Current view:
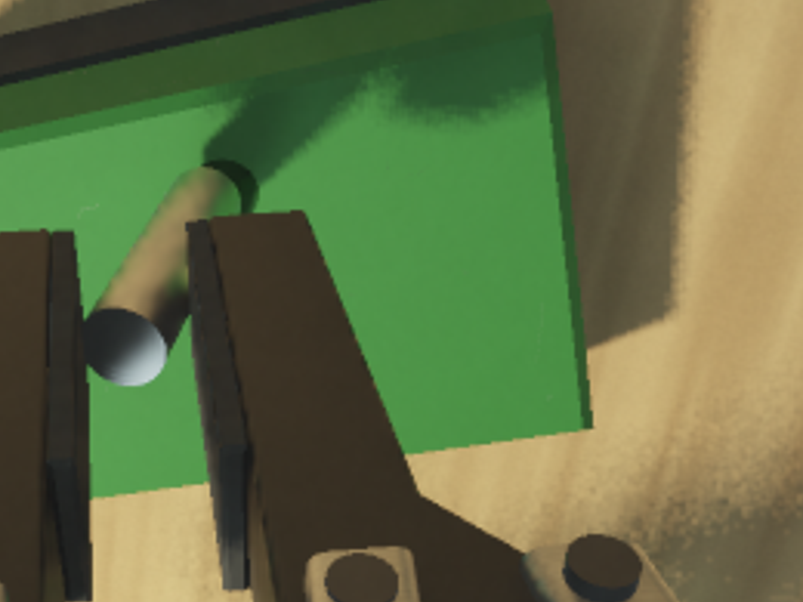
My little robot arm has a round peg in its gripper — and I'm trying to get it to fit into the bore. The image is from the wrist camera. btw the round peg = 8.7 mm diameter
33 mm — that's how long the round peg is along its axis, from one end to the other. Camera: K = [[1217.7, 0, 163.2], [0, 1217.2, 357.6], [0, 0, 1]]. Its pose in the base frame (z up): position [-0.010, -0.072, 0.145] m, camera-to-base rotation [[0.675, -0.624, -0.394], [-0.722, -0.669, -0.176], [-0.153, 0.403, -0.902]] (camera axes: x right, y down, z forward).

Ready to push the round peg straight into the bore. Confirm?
Not yet. Swing the round peg's back end 9.3° right, pivoting on its leading end. Shift the round peg 2 mm right and 2 mm farther from the camera. Then slide it straight in.
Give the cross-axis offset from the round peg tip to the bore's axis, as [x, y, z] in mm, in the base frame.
[-0.2, -2.5, -0.4]
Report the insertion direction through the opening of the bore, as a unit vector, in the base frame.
[0.10, 0.15, -0.98]
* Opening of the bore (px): (222, 193)
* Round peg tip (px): (204, 201)
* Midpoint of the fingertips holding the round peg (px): (135, 291)
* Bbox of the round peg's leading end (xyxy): [169, 167, 240, 235]
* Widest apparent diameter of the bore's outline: 73 px
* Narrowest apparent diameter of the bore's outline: 66 px
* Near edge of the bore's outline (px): (228, 160)
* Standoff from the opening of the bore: 6 mm
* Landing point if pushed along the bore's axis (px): (208, 179)
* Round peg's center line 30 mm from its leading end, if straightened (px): (180, 343)
